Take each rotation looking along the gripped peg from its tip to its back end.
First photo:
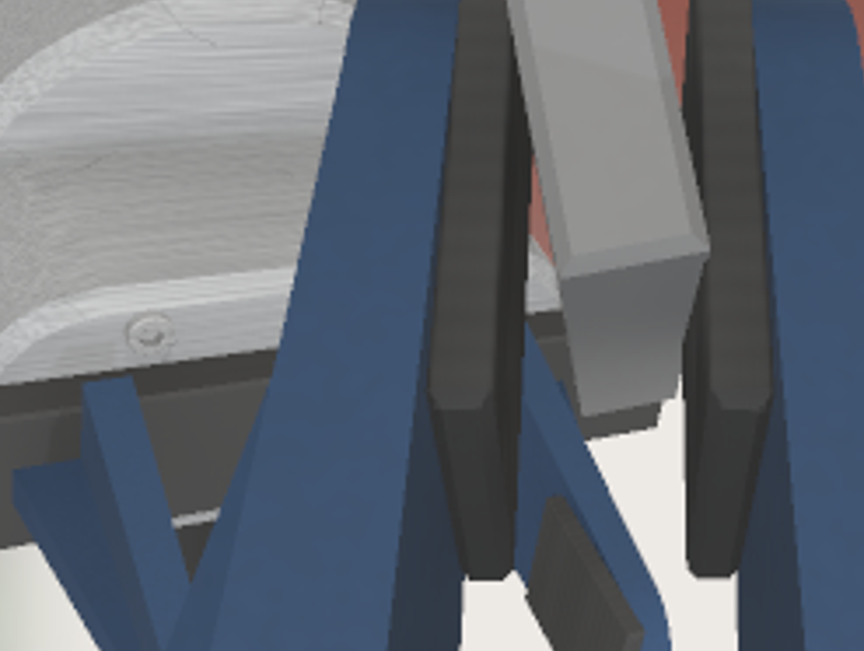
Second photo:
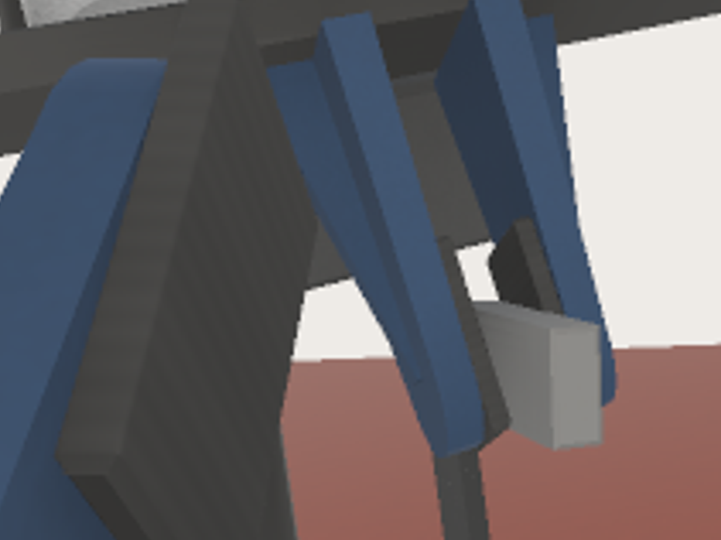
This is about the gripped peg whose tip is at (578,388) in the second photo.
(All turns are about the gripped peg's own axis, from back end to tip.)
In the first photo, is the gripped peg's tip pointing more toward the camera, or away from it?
away
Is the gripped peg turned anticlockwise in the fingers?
no
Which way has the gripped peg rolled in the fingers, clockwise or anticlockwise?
clockwise
